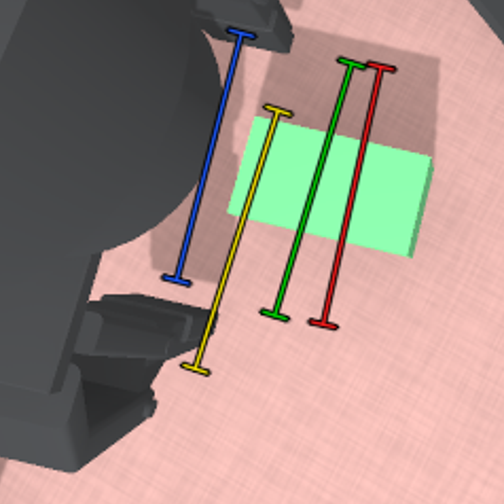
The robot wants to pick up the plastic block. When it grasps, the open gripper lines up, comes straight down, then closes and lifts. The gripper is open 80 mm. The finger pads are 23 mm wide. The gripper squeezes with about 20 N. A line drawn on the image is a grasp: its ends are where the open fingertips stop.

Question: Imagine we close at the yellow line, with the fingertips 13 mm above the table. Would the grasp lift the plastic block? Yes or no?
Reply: Yes
